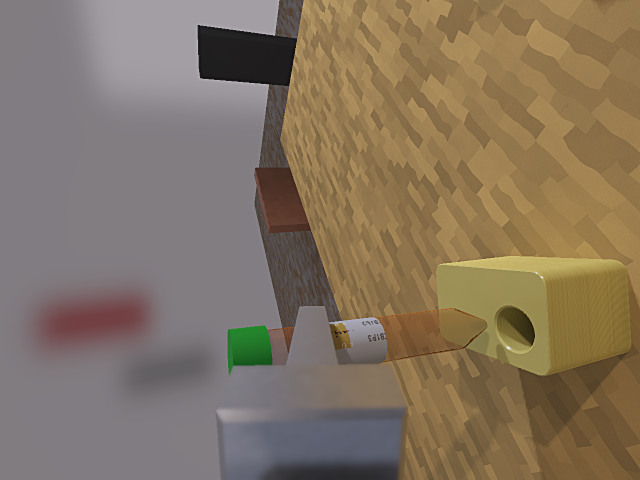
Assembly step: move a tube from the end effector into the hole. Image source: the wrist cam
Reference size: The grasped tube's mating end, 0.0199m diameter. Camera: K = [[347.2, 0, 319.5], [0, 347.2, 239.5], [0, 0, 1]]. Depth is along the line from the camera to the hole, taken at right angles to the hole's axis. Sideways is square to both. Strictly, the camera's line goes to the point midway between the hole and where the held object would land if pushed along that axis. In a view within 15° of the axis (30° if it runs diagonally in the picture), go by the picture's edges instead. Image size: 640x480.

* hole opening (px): [513, 329]
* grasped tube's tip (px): [483, 324]
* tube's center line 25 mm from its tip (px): [443, 330]
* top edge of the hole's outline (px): [505, 307]
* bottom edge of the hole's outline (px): [521, 351]
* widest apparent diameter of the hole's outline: 47 px
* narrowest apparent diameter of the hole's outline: 34 px
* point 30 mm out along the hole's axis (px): [464, 339]
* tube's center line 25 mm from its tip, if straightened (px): [443, 332]
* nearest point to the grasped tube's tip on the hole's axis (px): [502, 331]
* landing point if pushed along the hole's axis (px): [493, 322]

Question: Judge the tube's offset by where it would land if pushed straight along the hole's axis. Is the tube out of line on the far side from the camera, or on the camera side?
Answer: On the far side from the camera, 10 mm.

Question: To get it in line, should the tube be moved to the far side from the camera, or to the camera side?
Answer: To the camera side, 10 mm.

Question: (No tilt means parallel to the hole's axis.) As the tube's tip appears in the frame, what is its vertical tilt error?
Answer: Tip tilted down

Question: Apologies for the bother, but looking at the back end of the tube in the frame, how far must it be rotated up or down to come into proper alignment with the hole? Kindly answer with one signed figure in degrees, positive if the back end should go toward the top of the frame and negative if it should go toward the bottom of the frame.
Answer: -2°
